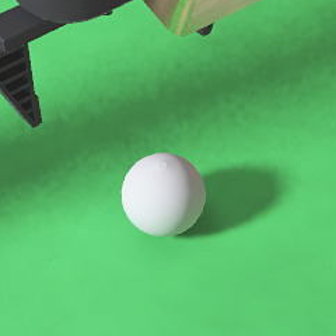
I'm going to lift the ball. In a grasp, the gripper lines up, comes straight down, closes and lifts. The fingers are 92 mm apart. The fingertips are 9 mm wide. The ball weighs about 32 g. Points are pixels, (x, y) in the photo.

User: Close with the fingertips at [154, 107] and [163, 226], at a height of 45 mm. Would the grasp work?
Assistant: No.
